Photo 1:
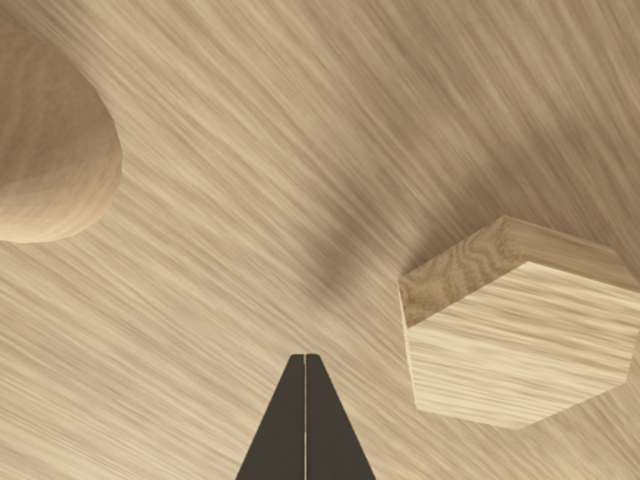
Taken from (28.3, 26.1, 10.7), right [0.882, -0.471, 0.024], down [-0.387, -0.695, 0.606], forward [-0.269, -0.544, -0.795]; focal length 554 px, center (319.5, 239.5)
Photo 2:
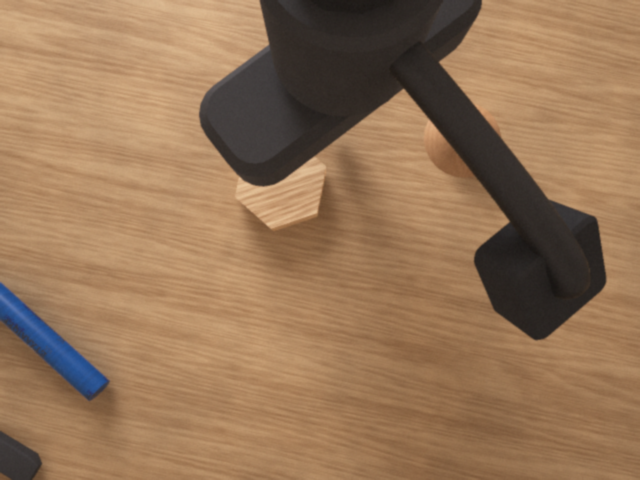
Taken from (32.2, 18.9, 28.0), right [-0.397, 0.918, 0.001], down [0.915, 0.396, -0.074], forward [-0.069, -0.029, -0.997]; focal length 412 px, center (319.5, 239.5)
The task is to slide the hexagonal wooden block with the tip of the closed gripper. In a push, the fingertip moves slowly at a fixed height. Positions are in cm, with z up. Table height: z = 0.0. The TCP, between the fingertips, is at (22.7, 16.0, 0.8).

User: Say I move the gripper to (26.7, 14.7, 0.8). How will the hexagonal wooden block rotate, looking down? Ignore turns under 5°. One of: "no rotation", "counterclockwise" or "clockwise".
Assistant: no rotation

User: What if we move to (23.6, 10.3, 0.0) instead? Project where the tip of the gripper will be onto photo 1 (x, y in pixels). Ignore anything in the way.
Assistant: (412, 431)

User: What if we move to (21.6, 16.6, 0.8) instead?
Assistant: (255, 360)

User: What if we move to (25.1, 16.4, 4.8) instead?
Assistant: (399, 463)

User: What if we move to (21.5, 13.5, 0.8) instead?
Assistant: (310, 420)
